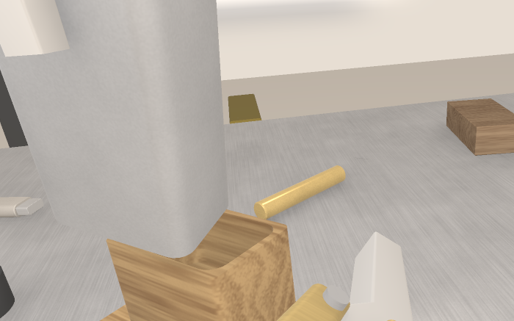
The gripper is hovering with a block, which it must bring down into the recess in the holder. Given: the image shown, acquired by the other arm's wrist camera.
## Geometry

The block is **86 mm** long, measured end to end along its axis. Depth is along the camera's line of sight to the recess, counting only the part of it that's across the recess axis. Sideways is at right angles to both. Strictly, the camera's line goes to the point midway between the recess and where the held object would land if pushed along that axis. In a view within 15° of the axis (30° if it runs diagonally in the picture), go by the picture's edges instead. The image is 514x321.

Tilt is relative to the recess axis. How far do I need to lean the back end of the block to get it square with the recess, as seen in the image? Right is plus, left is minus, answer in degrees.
-3°

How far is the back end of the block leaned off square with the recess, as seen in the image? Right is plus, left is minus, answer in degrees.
3°

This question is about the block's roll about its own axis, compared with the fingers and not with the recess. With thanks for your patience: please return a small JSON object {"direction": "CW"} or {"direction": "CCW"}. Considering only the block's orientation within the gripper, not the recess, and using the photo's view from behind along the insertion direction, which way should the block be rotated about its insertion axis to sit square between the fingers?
{"direction": "CCW"}

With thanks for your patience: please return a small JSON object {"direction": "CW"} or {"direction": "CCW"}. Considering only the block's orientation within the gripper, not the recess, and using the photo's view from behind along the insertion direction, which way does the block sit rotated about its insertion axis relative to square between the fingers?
{"direction": "CW"}

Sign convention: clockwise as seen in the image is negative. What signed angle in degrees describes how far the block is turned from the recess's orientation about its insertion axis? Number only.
15

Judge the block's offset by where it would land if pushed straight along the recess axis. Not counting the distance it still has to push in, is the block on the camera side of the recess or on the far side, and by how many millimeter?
On the camera side, 1.9 mm.

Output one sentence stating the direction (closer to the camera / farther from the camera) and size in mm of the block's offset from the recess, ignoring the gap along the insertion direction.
The block is 1.9 mm closer to the camera.

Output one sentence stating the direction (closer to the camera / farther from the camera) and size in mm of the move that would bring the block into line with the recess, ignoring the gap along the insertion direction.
Move it 1.9 mm farther from the camera.

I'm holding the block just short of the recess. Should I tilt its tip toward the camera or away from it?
Toward the camera.

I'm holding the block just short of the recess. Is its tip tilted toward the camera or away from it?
Away from the camera.

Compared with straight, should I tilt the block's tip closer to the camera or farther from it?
Closer to the camera.

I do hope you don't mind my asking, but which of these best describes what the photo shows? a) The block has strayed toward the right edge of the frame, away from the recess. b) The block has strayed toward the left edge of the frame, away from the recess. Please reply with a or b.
b

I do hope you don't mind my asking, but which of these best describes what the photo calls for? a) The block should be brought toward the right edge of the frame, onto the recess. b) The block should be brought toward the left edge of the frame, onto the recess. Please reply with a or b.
a
